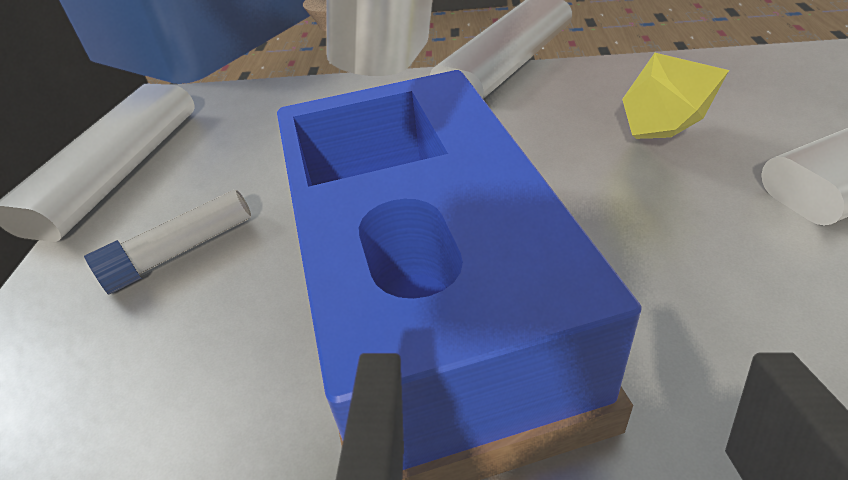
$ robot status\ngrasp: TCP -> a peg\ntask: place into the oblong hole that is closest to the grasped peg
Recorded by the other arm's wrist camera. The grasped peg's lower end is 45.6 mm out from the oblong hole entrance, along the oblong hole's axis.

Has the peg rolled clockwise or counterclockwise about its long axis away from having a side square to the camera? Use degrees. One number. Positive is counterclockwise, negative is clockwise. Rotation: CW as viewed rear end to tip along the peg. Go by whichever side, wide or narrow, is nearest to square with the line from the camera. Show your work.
Across its tip, its midline runs from (342, 38) to (418, 54)
Square to the camera, that would run from (339, 42) to (420, 49)
So it's rolled about 17° clockwise
So: -17
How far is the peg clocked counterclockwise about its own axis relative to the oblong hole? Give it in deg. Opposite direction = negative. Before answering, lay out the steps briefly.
Across its tip, its midline runs from (342, 38) to (418, 54)
Matched to the oblong hole, that would run from (340, 46) to (418, 45)
So it's rolled about 31° clockwise
So: -31
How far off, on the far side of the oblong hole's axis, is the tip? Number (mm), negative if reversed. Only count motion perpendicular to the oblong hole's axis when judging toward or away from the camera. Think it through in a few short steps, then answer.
Tip at (380, 45), oblong hole at (408, 243)
Gap along the axis ≈ 45.6 mm
Pushed straight in, it lands at (402, 197)
Its miss has a component of 46.6 px away from the camera
Scale that way ≈ 2.33 px/mm
Offset = 46.6 / 2.33 = 20.0 mm
So: 20.0
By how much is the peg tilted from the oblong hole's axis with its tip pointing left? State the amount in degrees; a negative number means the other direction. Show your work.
Tip at (380, 45)
10 mm back along its center line: (382, 2)
If it were straight, that would be at (373, 2)
The difference has a component of 8.8 px right
At about 4.47 px/mm, that's 8.8 / 4.47 = 2.0 mm
Its rear end leans asin(2.0 / 10) = 12° that way, so its tip points left
So: 12
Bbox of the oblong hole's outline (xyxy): [358, 199, 462, 297]
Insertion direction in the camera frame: [0.09, 0.73, 0.68]
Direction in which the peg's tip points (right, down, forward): [-0.11, 0.76, 0.64]
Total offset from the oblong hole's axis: 20.0 mm
